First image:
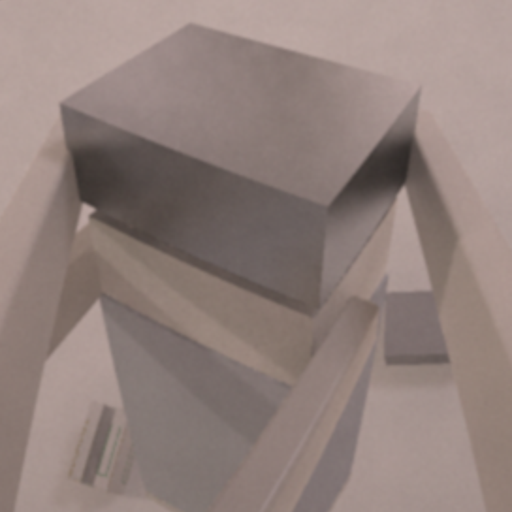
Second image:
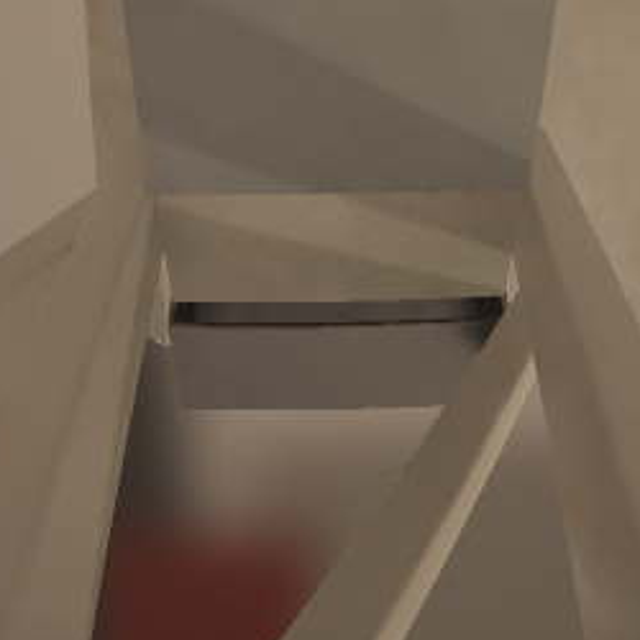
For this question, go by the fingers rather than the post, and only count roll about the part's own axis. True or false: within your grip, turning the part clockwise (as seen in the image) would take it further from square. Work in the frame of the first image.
True
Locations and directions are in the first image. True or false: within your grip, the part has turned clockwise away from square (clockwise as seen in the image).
True
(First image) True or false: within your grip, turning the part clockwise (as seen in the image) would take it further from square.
True
